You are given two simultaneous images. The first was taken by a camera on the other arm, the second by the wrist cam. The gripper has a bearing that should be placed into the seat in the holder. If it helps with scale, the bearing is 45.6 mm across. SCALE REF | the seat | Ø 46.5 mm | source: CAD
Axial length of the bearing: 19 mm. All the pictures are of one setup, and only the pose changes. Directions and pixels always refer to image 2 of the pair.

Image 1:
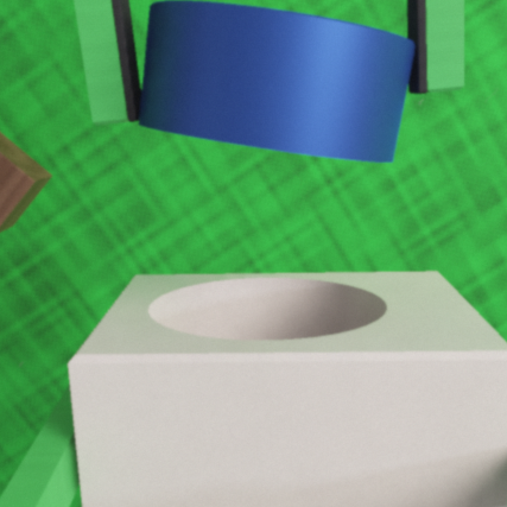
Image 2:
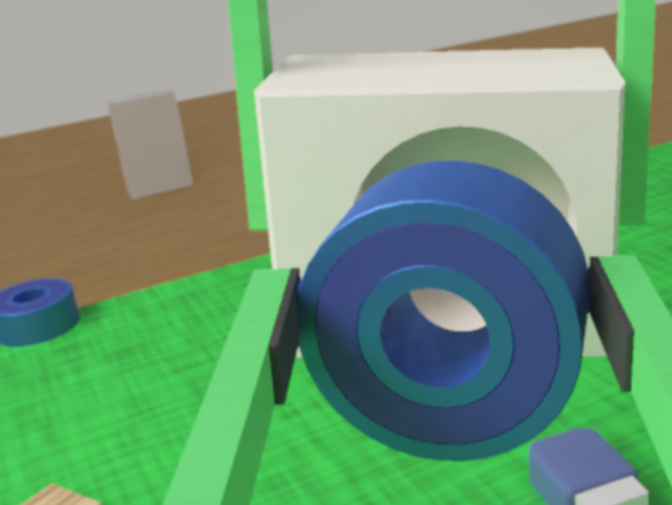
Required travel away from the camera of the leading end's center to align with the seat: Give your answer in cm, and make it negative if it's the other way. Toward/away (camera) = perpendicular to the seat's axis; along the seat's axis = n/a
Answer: 0.28
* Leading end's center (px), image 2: x=457, y=286
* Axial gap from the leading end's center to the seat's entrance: 3.08 cm

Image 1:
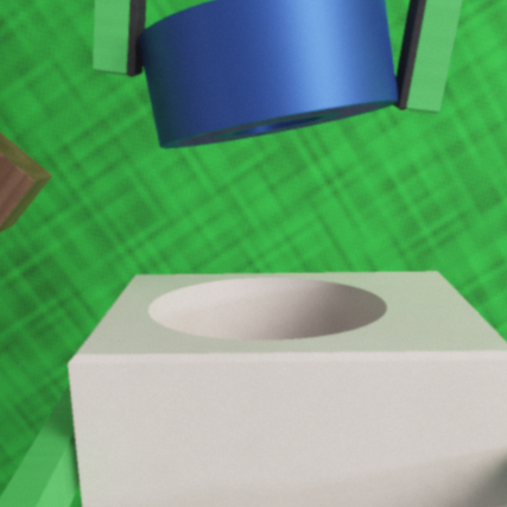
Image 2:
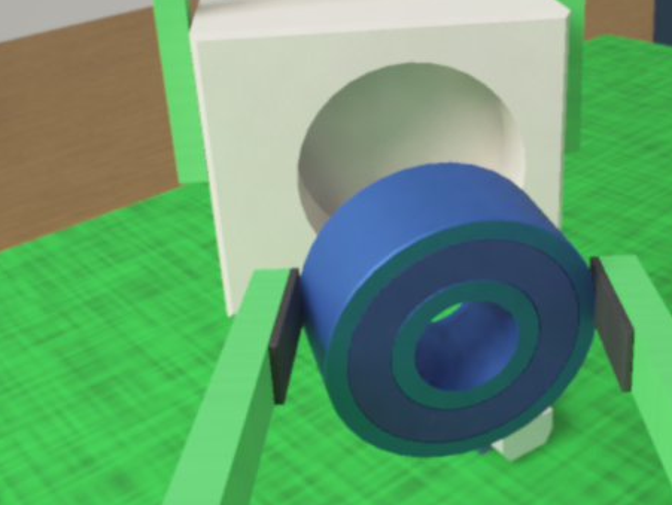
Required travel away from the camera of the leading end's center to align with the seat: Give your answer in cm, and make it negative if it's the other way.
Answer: -0.57
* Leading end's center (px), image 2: x=428, y=282
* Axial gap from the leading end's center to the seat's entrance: 3.33 cm
